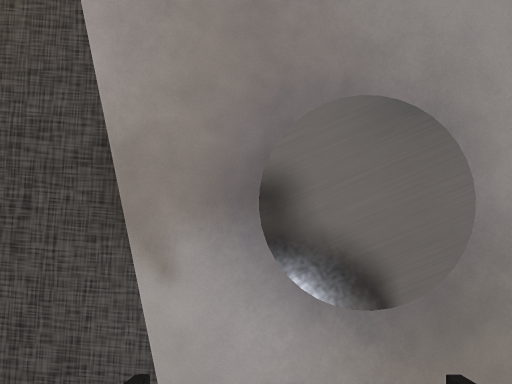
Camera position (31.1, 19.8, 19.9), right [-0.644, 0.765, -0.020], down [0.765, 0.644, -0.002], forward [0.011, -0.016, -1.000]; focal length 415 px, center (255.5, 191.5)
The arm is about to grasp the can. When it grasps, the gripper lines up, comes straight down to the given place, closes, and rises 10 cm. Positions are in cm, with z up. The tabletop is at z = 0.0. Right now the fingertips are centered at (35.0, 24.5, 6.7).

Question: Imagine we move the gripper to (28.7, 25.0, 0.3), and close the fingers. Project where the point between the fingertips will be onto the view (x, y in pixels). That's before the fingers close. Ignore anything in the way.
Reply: (381, 223)

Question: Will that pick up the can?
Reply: No.
